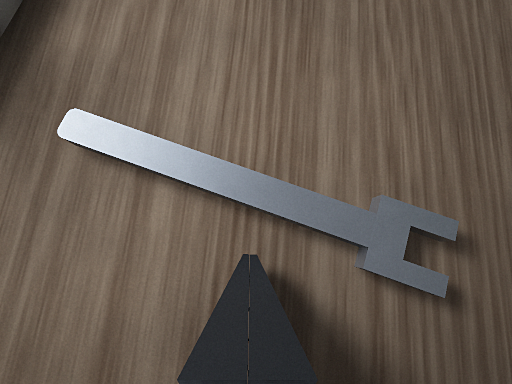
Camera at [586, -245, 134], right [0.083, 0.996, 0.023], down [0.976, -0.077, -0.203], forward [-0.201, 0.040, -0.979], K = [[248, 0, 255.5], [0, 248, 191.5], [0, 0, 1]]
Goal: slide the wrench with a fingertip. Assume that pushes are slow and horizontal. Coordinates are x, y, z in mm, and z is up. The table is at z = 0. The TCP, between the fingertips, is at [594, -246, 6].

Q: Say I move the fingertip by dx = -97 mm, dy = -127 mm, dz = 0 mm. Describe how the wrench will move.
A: It slides along with almost no turn.

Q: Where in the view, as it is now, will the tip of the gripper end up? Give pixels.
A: [8, 101]

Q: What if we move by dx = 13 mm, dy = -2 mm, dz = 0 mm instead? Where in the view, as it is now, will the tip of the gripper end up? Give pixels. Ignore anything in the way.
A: [248, 288]

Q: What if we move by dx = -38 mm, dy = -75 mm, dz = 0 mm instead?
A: [100, 198]
